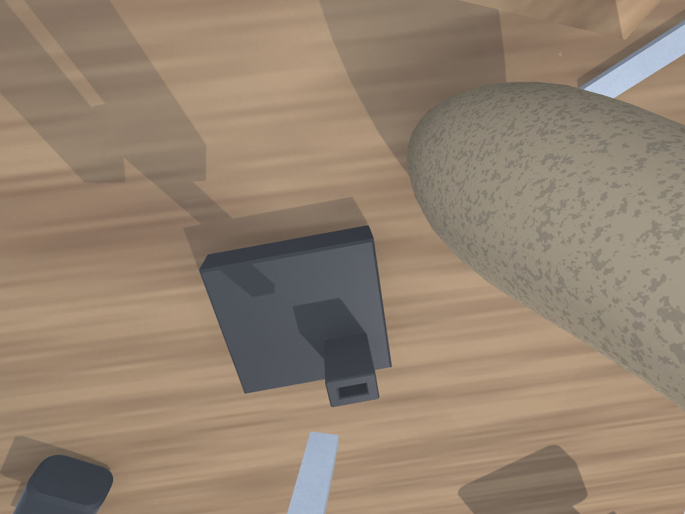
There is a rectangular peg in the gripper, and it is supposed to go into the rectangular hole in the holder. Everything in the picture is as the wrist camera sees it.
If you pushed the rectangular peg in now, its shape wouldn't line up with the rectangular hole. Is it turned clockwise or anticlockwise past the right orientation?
It's turned clockwise past it.
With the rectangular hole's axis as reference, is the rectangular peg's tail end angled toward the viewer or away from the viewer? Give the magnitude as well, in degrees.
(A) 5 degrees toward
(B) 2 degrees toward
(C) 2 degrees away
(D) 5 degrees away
A
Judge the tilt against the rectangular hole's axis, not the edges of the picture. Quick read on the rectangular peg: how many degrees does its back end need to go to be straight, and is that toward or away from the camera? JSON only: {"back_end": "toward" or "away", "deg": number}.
{"back_end": "away", "deg": 5}
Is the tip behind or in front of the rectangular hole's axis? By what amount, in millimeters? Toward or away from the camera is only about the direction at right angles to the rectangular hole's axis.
behind, 0.8 mm
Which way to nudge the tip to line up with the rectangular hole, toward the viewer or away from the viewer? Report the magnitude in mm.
toward, 0.8 mm
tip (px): [324, 437]
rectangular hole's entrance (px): [352, 391]
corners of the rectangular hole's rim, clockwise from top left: [337, 388], [366, 383], [367, 393], [339, 398]
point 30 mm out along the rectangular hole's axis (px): [366, 495]
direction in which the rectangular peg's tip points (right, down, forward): [0.14, -0.35, 0.93]
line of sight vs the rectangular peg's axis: 47 degrees
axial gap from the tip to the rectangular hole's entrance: 13.6 mm
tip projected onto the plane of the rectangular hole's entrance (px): [323, 396]
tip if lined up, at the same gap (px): [358, 431]
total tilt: 13 degrees
